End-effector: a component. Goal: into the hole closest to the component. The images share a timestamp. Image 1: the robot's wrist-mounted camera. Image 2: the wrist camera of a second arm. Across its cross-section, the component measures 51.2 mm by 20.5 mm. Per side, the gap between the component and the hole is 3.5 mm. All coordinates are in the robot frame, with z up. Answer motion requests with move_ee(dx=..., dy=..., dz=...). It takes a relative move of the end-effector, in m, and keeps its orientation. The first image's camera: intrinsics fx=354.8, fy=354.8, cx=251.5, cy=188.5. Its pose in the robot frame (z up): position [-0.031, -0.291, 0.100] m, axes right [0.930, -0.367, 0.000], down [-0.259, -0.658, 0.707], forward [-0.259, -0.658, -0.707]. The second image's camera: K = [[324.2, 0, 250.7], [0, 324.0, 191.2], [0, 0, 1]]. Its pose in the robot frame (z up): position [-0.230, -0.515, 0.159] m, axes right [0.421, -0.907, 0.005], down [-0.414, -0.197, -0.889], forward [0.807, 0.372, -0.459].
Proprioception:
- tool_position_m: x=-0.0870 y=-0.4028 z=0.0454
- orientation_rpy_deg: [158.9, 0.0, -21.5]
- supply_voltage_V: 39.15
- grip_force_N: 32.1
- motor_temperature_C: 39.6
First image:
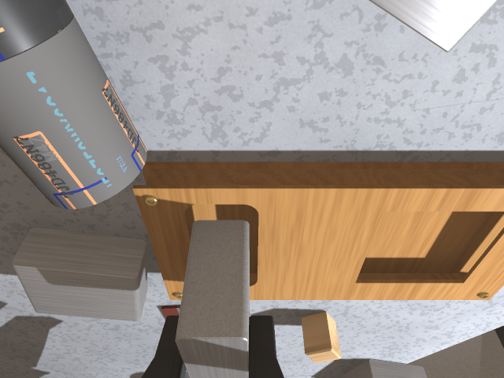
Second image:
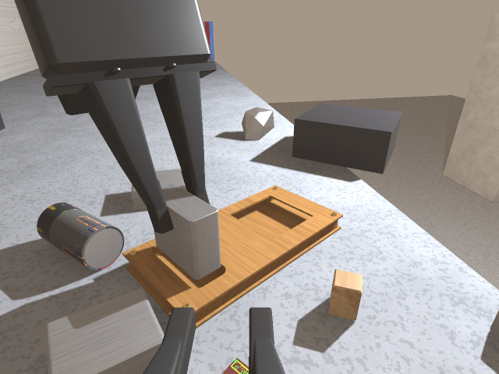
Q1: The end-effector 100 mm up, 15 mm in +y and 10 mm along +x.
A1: move_ee(dx=0.0100, dy=0.0150, dz=0.1000)
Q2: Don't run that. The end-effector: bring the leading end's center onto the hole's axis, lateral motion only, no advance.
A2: move_ee(dx=0.0002, dy=0.0006, dz=0.0000)
